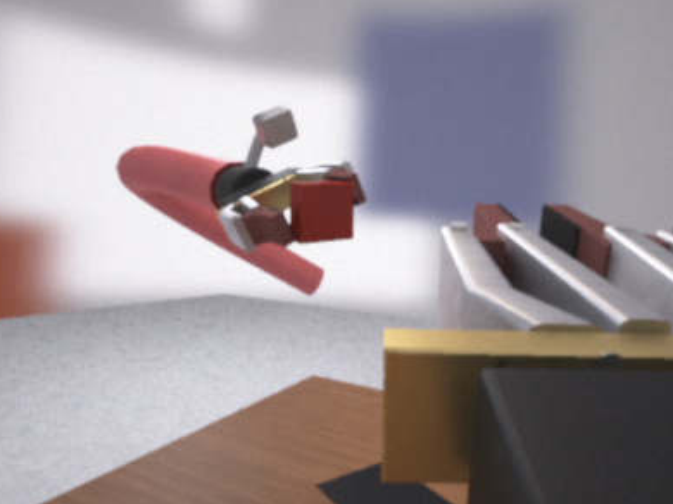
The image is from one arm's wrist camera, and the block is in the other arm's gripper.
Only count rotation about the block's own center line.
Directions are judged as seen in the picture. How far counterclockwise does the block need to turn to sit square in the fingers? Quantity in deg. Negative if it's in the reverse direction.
24
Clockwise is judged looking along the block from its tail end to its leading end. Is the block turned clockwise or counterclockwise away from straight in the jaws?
counterclockwise
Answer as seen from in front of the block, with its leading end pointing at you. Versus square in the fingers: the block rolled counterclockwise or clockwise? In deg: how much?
clockwise, 24°
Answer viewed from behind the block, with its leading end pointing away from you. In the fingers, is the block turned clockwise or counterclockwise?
counterclockwise
